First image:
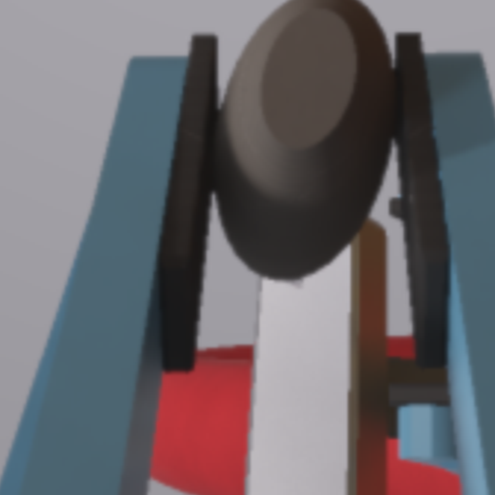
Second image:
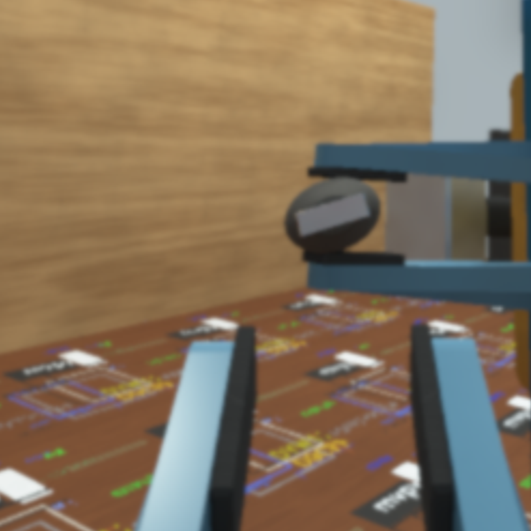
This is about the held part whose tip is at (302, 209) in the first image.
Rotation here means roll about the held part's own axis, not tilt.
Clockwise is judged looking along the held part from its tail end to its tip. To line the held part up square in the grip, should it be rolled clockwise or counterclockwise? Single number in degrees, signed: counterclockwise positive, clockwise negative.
19
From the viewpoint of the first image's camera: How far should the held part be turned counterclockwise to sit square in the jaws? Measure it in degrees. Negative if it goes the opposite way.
19
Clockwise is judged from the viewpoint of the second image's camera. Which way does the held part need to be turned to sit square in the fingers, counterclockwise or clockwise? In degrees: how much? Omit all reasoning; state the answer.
19° clockwise
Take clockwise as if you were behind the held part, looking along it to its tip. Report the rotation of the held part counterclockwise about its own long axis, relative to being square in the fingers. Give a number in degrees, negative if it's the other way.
-19
